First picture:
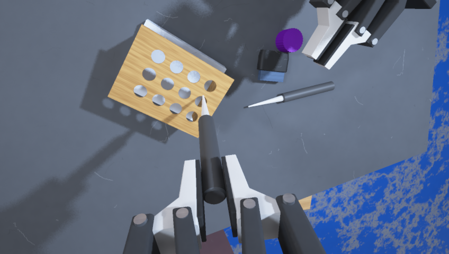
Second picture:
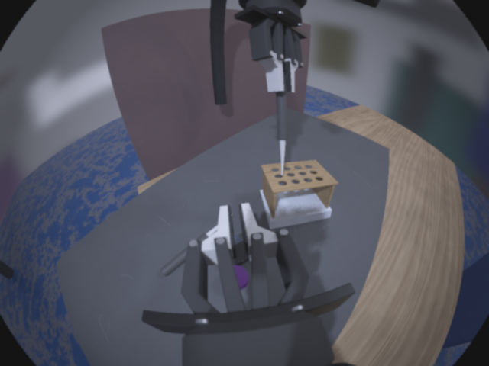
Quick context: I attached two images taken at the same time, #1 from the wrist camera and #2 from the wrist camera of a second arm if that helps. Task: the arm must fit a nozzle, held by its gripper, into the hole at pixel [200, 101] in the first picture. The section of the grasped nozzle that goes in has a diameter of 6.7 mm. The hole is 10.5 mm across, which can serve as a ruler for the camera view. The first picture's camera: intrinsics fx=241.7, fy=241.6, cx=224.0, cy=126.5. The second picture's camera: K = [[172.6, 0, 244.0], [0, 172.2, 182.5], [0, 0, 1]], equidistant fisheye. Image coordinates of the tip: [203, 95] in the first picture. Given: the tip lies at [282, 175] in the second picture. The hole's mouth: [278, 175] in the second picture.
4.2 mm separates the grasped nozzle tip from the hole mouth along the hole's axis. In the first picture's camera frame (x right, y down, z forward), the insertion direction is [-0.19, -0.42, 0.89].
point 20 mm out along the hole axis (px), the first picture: [203, 110]
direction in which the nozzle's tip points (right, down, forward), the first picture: [-0.12, -0.52, 0.85]
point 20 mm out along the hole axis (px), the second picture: [279, 160]
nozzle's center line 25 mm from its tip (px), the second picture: [282, 154]
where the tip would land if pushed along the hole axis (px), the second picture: [281, 178]
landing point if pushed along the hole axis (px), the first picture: [202, 94]

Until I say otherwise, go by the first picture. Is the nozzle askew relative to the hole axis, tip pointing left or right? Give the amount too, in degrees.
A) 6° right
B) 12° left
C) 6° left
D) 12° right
A

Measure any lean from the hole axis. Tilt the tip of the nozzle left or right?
Left

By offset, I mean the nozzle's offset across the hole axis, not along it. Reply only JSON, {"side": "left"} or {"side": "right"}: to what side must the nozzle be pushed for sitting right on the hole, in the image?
{"side": "left"}

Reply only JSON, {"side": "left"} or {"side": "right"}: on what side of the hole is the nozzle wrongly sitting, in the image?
{"side": "right"}

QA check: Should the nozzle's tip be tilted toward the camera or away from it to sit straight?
The tip should be tilted 5° away from the camera.

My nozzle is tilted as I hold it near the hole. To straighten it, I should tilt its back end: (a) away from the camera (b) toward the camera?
b

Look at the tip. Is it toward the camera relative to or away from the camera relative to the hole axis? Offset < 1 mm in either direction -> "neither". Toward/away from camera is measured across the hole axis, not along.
toward

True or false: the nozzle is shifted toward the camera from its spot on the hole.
True
